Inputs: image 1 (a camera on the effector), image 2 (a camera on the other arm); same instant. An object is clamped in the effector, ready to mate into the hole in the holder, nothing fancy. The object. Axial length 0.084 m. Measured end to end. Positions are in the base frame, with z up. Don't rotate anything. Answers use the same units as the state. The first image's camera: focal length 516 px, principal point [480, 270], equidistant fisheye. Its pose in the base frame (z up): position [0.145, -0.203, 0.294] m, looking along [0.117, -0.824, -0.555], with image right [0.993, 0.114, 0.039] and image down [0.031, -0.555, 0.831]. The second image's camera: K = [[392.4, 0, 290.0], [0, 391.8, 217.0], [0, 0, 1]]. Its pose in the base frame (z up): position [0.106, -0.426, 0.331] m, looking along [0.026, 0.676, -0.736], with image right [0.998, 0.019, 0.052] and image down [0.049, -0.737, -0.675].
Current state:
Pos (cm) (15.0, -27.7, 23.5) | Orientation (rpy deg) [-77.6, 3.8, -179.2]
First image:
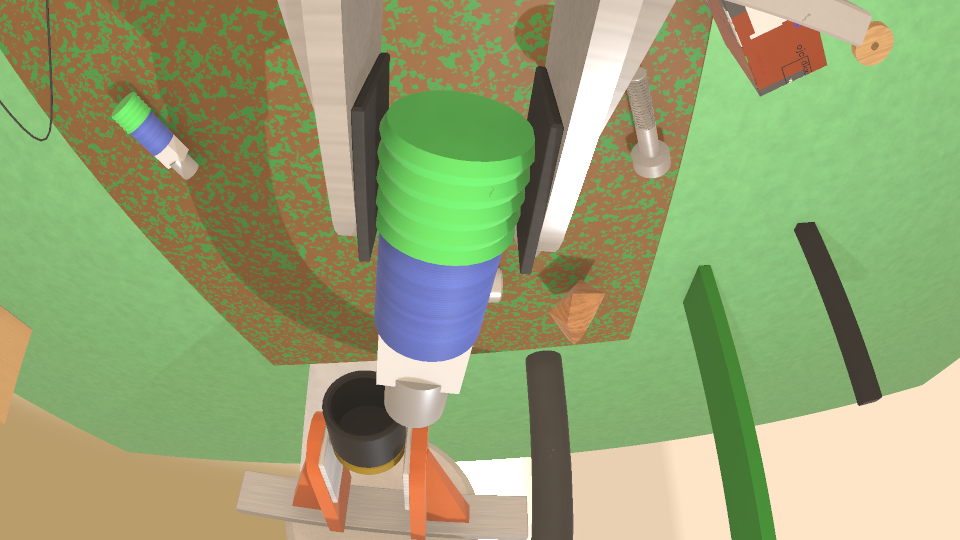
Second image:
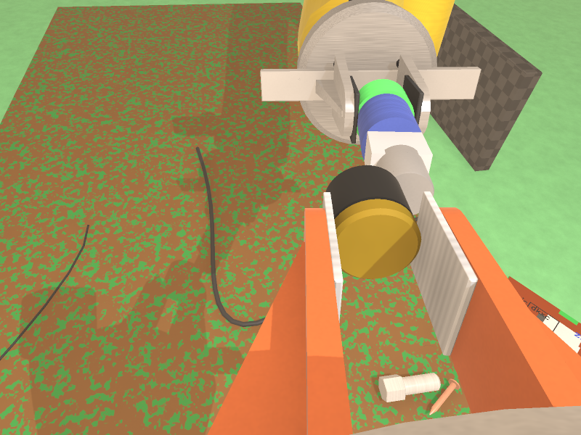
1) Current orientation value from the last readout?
[-77.6, 3.8, -179.2]
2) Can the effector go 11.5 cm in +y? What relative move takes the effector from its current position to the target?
(0.0, 11.5, 0.0)
